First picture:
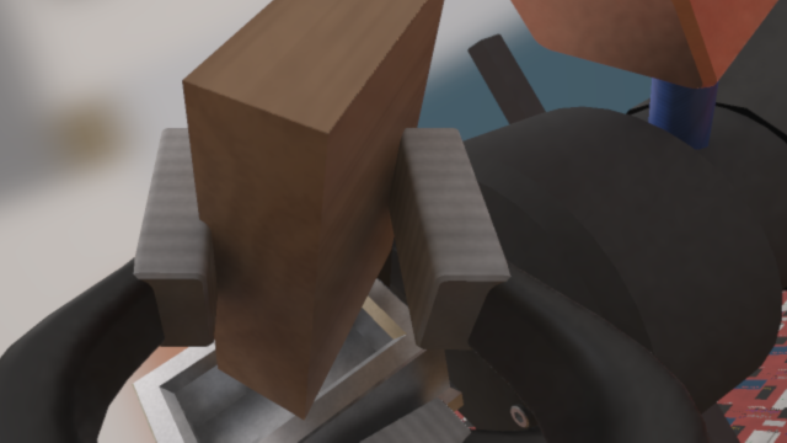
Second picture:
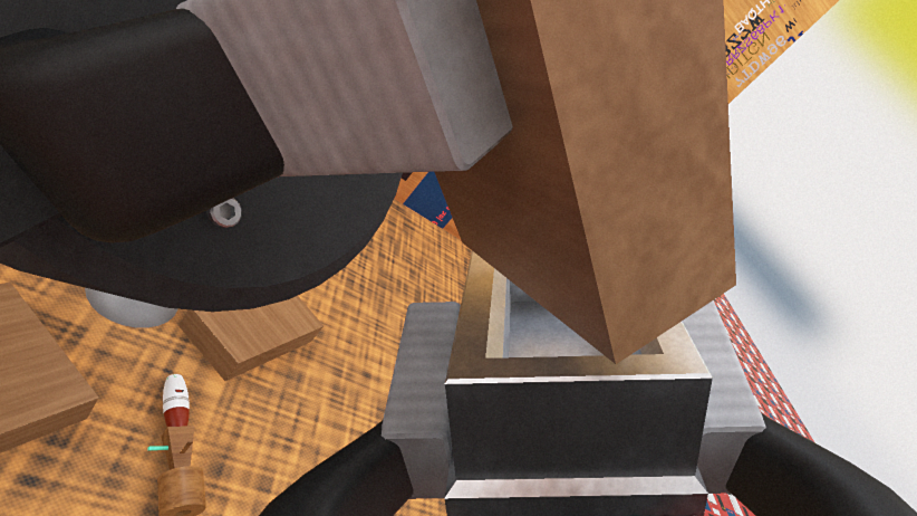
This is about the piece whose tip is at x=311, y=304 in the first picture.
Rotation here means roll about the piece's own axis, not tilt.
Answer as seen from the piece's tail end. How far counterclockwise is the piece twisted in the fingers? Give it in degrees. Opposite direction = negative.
-30
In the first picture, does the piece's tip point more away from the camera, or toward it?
away
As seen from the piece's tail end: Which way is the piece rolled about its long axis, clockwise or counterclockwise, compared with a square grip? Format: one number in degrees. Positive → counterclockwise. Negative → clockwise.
-30
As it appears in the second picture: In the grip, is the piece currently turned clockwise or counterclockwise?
clockwise
